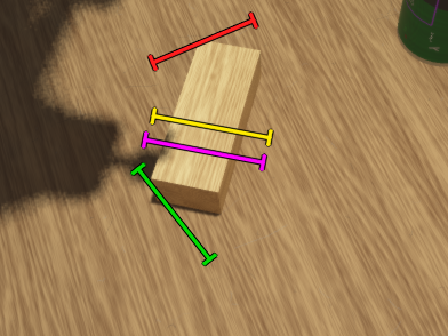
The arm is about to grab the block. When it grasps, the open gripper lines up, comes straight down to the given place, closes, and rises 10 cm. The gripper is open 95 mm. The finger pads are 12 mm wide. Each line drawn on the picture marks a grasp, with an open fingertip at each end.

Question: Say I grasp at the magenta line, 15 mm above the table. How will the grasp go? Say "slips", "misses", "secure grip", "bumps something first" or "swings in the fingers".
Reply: secure grip
